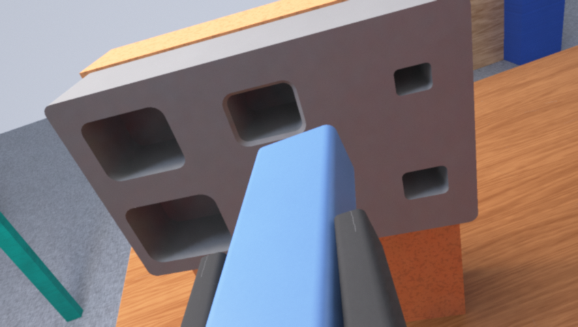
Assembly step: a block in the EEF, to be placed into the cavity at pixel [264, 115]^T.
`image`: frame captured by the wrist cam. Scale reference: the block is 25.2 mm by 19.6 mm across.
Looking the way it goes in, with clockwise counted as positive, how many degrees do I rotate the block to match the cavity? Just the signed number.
+10

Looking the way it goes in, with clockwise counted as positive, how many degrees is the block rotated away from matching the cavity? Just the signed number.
-10

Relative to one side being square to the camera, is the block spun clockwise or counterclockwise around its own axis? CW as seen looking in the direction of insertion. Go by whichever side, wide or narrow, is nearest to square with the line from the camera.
counterclockwise

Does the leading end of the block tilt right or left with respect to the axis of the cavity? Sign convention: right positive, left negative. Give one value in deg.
3

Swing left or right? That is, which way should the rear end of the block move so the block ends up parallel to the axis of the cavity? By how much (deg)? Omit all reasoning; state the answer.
3° right

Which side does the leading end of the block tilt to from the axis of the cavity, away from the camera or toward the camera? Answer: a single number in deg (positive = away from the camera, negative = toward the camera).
-3

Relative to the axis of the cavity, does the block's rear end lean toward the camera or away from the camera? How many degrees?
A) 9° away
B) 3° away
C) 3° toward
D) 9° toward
B

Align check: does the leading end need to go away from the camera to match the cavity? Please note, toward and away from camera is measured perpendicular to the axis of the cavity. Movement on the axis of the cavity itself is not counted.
yes

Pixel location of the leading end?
(305, 162)

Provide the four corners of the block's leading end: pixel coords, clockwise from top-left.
(254, 149), (332, 121), (356, 174), (282, 197)

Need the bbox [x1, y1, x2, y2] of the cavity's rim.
[223, 82, 304, 145]

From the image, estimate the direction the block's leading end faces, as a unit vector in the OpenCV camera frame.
[0.10, -0.57, 0.81]

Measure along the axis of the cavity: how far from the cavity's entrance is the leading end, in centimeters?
4.27 cm

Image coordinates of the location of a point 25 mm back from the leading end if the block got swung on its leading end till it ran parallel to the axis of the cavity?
(305, 215)

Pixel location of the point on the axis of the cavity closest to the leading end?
(252, 175)

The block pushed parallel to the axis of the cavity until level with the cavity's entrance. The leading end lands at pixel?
(306, 103)
